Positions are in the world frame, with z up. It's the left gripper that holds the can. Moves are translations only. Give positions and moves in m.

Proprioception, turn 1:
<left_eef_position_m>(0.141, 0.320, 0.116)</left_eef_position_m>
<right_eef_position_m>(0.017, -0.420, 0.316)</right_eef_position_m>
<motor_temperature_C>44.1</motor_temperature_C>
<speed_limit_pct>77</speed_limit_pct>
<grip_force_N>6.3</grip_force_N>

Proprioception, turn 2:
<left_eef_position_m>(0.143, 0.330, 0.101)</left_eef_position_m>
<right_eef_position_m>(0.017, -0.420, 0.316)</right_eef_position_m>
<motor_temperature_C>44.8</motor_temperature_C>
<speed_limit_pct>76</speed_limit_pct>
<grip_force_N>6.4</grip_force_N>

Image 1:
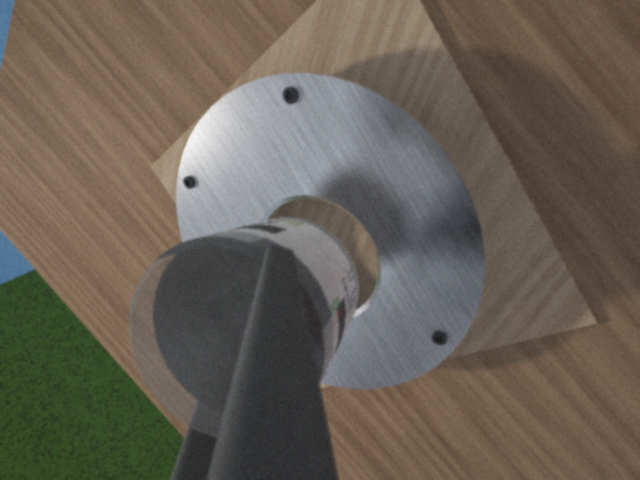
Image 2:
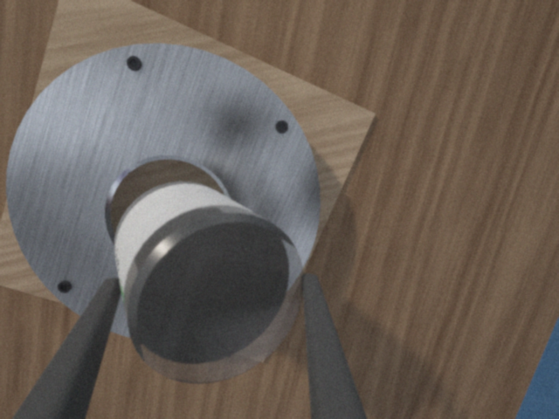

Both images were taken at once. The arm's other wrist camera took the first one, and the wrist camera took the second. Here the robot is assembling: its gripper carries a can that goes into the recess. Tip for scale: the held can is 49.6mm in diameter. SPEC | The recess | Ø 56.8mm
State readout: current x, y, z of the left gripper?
(0.143, 0.330, 0.101)

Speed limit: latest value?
76%

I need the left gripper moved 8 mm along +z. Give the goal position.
(0.143, 0.330, 0.109)
